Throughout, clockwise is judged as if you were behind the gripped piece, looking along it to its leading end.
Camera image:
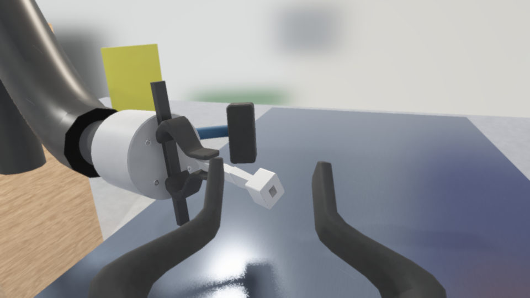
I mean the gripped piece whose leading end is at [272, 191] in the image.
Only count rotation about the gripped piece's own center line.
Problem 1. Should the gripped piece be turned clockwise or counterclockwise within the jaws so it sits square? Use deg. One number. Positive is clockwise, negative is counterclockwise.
-26.0

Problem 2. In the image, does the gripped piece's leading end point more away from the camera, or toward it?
Toward

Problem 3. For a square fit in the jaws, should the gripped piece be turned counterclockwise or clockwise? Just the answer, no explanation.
Counterclockwise
